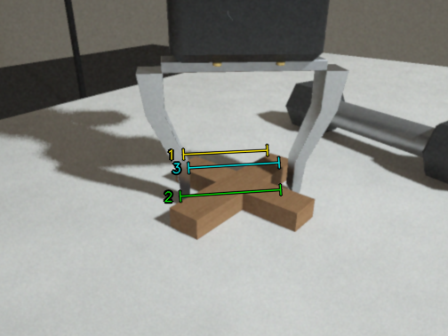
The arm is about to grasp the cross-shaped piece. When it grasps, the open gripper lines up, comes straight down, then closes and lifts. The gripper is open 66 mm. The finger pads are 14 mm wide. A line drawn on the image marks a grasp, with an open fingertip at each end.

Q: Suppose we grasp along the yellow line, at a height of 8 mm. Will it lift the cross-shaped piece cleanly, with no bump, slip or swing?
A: No.
